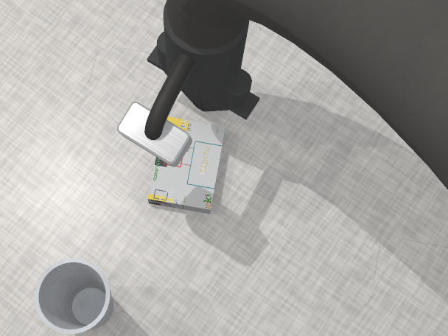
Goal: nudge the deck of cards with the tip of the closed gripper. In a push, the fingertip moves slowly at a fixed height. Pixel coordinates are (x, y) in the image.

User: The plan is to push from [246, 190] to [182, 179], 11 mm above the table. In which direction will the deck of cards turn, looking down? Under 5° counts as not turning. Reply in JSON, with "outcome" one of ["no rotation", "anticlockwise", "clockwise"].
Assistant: {"outcome": "clockwise"}
